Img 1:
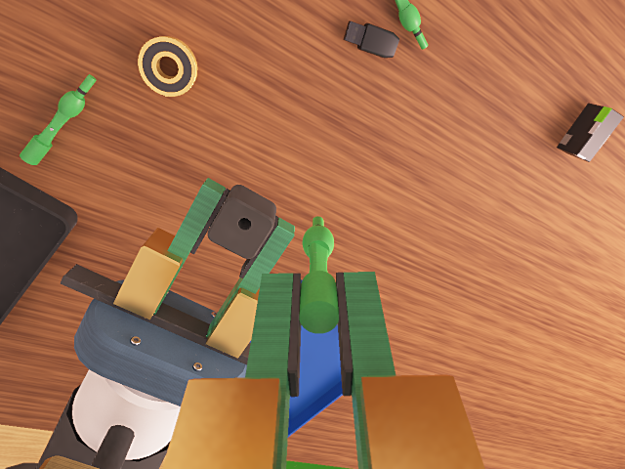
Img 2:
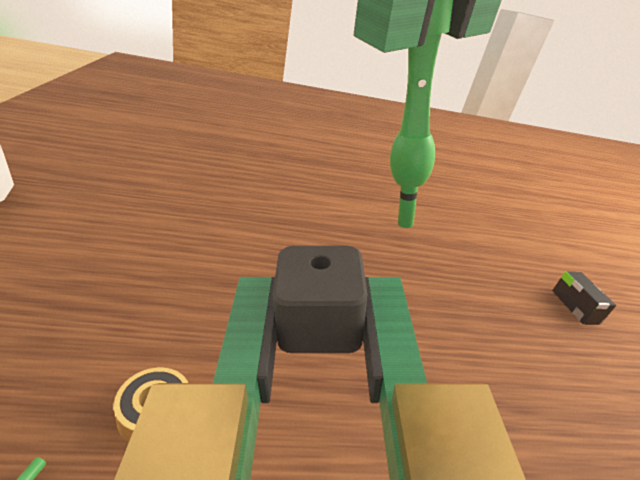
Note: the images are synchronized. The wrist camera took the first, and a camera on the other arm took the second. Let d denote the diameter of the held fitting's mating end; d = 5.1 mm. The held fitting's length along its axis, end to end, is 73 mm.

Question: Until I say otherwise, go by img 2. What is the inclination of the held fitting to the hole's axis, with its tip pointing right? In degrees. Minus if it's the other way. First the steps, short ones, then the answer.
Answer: Tip at (405, 224)
50 mm back along its center line: (422, 58)
If it were straight, that would be at (431, 58)
The difference has a component of 9.4 px left
At about 4.07 px/mm, that's 9.4 / 4.07 = 2.3 mm
Its rear end leans asin(2.3 / 50) = 3° that way, so its tip points right
Answer: 3
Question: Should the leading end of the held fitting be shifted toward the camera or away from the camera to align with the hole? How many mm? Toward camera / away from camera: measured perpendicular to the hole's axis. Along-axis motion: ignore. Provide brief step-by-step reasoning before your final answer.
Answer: Img 2: tip at (405, 224), hole at (320, 262)
Img 1: tip at (317, 221), hole at (244, 224)
Let g be the gap along the axis, d the offset away from img 2's camera, and s the offset to the right in img 2
s ≈ 24.7 mm
In img 2 it looks 12.5 mm out along the axis: 0.77 g + 0.63 d - 0.09 s = 12.5
In img 1 it looks -11.9 mm out along the axis: 0.43 g - 0.85 d + 0.3 s = -11.9
Solving: g = 0.4 mm, d = 22.9 mm
Answer: Toward, 22.9 mm
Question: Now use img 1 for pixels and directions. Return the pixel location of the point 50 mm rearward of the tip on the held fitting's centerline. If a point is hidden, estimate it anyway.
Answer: (318, 276)
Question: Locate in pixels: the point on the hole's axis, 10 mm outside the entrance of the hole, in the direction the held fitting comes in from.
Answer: (241, 233)
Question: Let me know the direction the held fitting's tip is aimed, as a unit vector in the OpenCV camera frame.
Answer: [0.01, -0.40, 0.91]
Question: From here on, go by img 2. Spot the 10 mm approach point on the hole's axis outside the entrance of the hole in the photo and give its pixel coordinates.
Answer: (320, 233)
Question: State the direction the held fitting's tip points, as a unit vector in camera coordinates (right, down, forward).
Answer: [0.05, 0.81, 0.58]
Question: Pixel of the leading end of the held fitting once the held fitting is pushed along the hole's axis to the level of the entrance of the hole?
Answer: (405, 225)
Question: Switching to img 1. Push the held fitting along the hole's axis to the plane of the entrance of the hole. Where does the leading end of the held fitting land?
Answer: (317, 220)
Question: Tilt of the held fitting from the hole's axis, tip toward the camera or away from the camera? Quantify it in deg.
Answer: Away, 1°
